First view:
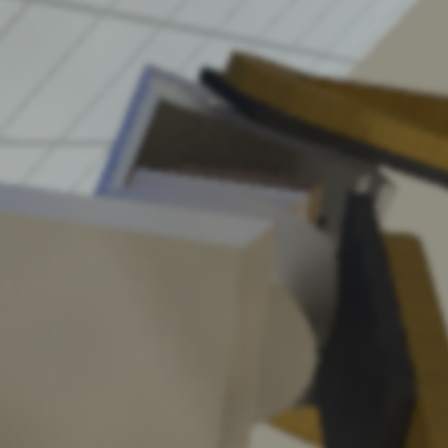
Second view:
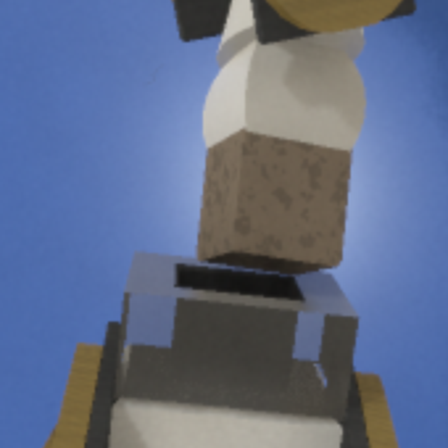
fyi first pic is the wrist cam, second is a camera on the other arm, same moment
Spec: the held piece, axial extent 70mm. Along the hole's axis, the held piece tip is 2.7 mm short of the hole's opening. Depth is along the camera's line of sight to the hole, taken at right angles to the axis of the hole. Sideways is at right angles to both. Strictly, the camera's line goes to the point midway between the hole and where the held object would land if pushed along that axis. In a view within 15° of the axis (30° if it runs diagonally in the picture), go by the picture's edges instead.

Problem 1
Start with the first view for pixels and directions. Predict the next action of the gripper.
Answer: Swing the held piece's tail end 12° right and 13° to the far side, pivoting on its tip. Turn it 15° clockwise, as seen from its tail end. Shift the held piece 2.5 mm left and 2.1 mm to the far side. Then slide it straight in.

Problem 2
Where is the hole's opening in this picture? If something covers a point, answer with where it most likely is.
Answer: [230, 259]

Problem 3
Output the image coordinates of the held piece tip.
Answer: [247, 238]

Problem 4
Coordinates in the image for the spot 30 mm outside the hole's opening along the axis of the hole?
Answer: [264, 342]

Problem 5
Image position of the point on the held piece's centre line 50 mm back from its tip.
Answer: [135, 317]

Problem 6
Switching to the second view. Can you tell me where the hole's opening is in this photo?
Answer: [237, 281]

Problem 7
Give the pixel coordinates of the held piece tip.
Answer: [266, 264]

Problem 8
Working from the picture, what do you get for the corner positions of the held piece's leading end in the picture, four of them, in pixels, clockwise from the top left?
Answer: [198, 261], [233, 250], [337, 266], [294, 275]

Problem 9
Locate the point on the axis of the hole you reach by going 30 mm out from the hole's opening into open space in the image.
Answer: [267, 38]

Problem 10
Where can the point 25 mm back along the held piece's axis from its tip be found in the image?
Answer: [285, 70]

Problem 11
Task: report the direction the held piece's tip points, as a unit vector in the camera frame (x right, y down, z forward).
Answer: [-0.10, 0.99, -0.06]

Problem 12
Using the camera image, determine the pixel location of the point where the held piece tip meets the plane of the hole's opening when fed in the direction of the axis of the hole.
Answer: [263, 284]

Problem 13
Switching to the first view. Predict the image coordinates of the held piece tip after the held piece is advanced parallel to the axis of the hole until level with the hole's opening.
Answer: [244, 232]
